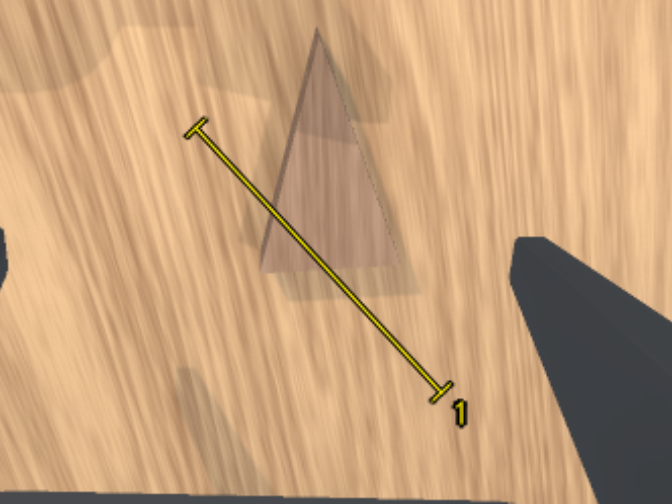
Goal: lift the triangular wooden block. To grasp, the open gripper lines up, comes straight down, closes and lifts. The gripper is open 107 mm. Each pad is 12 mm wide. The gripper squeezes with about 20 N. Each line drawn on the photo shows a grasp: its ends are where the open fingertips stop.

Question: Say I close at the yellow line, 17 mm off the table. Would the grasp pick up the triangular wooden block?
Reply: No
